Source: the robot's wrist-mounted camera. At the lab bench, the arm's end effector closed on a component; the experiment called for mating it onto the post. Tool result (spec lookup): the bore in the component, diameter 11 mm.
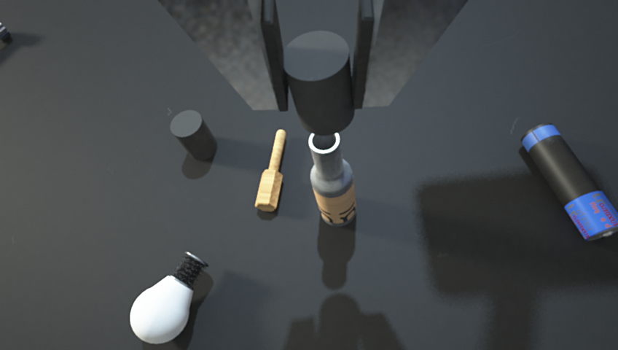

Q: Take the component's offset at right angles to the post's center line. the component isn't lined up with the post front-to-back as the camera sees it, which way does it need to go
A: back, away from the camera
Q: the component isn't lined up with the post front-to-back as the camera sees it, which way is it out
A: forward, toward the camera
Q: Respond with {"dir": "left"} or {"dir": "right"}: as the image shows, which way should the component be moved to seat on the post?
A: {"dir": "left"}
